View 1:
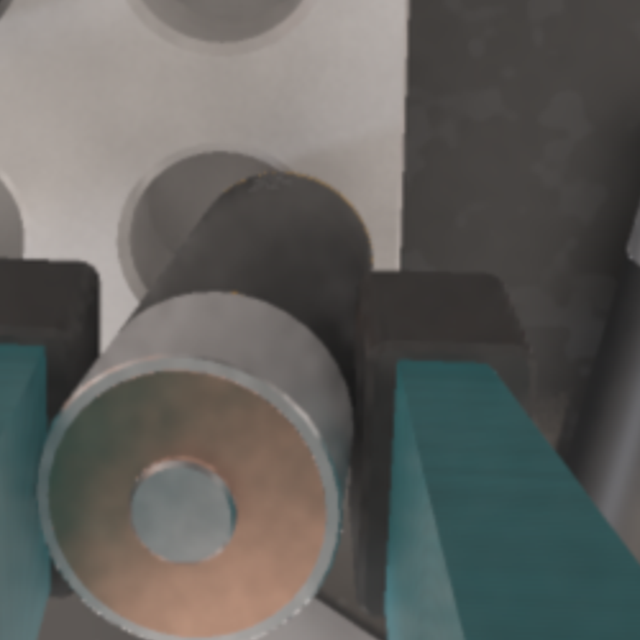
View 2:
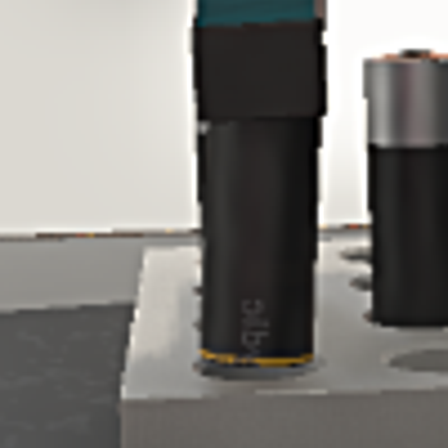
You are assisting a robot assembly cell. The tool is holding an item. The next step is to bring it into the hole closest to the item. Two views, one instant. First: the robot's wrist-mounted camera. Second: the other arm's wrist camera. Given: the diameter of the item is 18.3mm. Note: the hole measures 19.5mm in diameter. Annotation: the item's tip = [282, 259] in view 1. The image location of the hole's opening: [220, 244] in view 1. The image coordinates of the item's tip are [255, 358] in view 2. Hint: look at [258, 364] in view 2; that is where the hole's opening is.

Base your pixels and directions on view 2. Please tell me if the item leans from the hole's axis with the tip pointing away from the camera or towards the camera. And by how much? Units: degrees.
towards, 4 deg
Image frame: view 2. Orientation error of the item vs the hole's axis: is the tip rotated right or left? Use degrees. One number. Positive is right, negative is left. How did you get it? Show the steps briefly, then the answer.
Tip at [255, 358]
30 mm back along its center line: [262, 170]
If it were straight, that would be at [247, 171]
The difference has a component of 15.6 px right
At about 6.31 px/mm, that's 15.6 / 6.31 = 2.5 mm
Its back end leans asin(2.5 / 30) = 5° that way, so its tip points left
Answer: -5
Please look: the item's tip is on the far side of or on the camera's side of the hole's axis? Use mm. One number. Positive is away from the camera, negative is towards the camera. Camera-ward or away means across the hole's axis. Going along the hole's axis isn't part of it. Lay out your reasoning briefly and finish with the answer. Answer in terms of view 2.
View 2: tip at [255, 358], hole at [258, 364]
View 1: tip at [282, 259], hole at [220, 244]
Let g be the gap along the axis, d the offset away from view 2's camera, and s the offset to the right in view 2
s ≈ -0.5 mm
In view 2 it looks 0.8 mm out along the axis: 0.97 g + 0.24 d = 0.8
In view 1 it looks 6.4 mm across the axis (right is positive): -0.99 d - 0.17 s = 6.4
Solving: g = 2.4 mm, d = -6.4 mm
Answer: -6.4
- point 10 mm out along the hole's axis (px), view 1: [214, 275]
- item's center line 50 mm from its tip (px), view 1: [217, 421]
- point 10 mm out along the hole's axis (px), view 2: [256, 303]
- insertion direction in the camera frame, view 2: [0.05, 1.00, 0.06]
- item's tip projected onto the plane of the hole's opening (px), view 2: [256, 374]
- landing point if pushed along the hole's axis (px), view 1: [282, 251]
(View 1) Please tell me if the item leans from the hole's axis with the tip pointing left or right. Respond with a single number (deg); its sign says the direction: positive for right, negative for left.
4
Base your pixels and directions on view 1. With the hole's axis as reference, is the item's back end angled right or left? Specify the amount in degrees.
left, 4 deg
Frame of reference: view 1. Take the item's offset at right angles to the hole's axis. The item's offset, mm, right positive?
6.4 mm
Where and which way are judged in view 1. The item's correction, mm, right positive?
-6.4 mm
